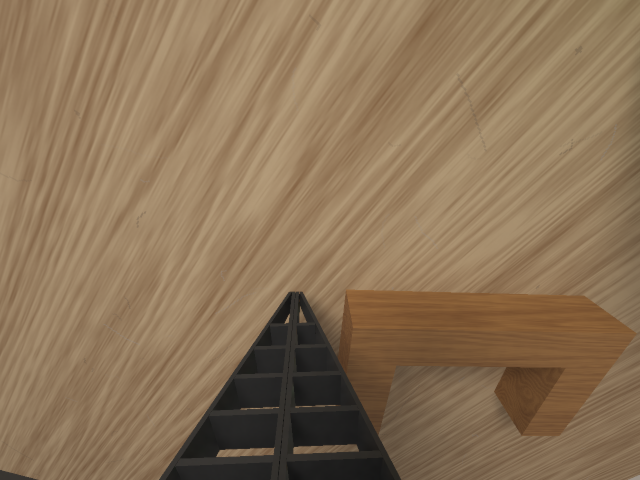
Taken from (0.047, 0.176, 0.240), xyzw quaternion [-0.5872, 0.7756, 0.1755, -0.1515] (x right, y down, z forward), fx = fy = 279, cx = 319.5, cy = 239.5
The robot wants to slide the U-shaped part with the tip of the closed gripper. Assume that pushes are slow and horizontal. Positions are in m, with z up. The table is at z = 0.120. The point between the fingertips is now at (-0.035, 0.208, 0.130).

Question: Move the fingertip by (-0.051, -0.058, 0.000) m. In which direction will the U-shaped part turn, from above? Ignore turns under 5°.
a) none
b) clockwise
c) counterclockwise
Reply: a
